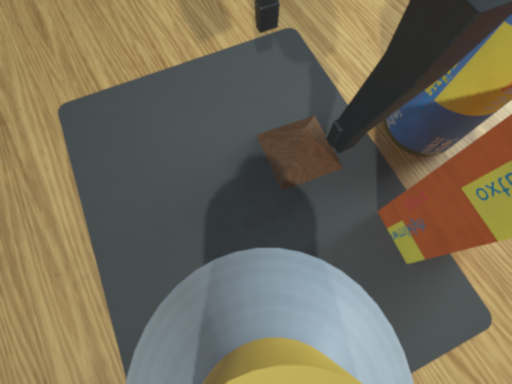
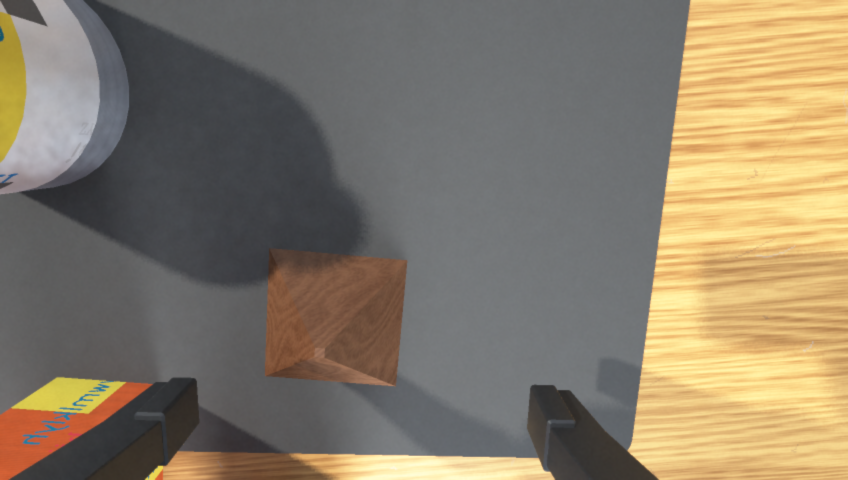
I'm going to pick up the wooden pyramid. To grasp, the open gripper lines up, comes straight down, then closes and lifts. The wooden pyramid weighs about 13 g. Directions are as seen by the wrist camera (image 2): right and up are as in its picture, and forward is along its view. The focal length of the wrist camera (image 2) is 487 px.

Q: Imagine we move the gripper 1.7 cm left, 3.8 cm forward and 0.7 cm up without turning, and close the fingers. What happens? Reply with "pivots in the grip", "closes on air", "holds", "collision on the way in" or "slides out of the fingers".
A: slides out of the fingers

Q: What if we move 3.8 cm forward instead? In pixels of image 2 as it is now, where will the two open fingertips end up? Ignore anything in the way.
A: [254, 361] and [502, 366]

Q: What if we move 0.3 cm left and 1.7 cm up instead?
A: [187, 328] and [516, 335]
